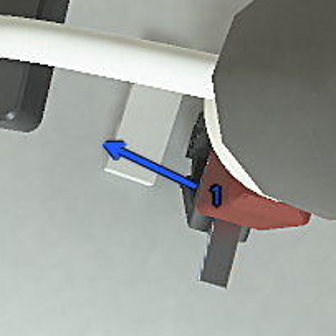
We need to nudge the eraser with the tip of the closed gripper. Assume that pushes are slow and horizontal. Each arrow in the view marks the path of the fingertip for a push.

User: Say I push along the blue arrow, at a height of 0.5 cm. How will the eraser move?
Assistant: It slides, and turns clockwise by about 55° (seen from above).
